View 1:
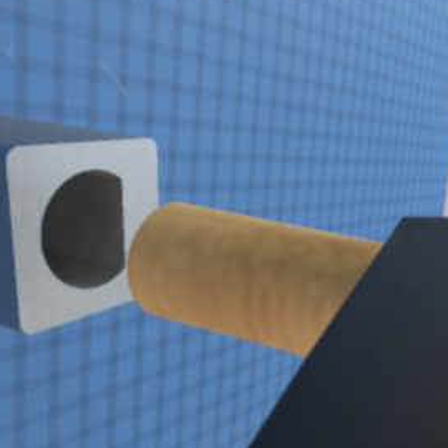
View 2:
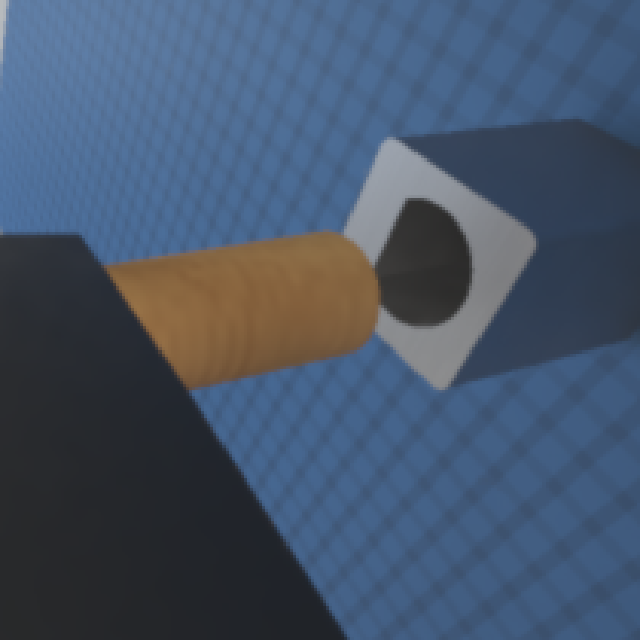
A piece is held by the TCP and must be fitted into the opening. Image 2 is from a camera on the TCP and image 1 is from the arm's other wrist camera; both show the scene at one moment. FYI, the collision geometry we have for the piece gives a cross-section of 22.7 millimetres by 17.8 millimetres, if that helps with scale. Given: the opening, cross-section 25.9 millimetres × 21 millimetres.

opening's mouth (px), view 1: (94, 230)
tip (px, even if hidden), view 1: (167, 258)
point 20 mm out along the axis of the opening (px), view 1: (169, 246)
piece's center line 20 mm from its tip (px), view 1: (251, 278)
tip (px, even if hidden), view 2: (335, 292)
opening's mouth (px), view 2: (414, 263)
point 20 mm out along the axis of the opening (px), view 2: (333, 278)
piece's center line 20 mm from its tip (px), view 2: (244, 309)
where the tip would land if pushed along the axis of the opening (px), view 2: (432, 273)
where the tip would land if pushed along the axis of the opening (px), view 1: (76, 237)
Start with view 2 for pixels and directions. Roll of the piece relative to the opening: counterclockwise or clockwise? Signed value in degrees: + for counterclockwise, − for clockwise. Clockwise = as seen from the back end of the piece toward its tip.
12.6
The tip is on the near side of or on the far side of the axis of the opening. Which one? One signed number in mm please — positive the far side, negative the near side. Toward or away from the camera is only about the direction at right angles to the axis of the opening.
-4
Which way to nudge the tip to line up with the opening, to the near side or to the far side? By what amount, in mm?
4 mm to the far side
